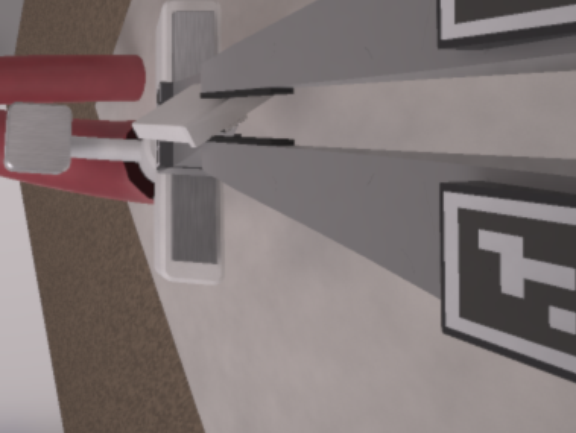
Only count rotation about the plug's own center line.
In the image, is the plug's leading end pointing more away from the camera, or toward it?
away
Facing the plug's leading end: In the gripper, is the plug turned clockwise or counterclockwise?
clockwise
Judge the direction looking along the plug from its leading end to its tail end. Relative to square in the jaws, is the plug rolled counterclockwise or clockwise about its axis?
clockwise
